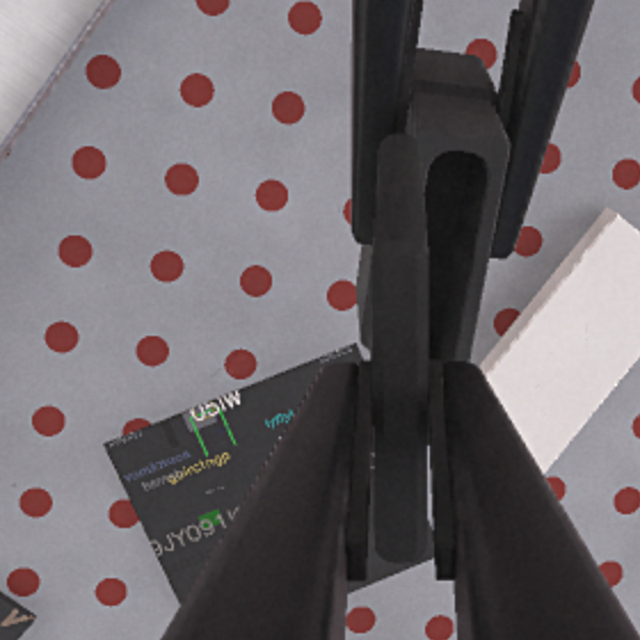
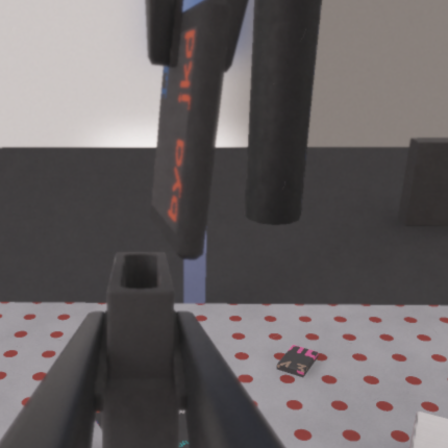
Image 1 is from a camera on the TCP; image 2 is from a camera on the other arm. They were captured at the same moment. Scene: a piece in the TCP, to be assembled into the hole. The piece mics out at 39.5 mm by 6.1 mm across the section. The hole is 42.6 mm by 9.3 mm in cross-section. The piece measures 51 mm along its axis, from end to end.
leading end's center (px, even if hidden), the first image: (400, 261)
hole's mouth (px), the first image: (440, 278)
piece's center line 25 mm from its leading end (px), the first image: (400, 324)
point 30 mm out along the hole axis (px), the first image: (461, 372)
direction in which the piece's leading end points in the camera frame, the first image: [-0.04, -0.32, 0.94]
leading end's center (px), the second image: (173, 238)
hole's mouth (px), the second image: (140, 268)
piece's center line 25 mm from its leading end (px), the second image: (183, 133)
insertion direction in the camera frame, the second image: [-0.01, 0.98, 0.20]
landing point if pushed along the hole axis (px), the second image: (172, 273)
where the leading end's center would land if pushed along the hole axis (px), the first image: (396, 237)

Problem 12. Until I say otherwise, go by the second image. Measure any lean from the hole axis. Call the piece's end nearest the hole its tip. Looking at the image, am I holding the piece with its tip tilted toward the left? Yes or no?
Yes

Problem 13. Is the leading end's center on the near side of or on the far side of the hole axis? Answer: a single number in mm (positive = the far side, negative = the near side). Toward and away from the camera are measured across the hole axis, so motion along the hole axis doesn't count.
-5.9

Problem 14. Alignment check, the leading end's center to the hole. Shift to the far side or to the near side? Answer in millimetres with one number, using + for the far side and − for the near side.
5.9

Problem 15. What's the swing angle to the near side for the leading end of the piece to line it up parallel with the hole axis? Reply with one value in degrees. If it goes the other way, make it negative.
5

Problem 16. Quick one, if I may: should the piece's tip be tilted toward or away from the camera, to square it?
Toward

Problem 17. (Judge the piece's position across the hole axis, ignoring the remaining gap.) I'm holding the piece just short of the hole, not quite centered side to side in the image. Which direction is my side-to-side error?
Rightward.

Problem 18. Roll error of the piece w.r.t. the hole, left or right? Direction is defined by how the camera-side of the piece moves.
right

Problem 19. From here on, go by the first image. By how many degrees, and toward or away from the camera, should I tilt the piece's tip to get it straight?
6 degrees, toward the camera.

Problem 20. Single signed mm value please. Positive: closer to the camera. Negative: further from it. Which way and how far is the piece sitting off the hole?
8.3
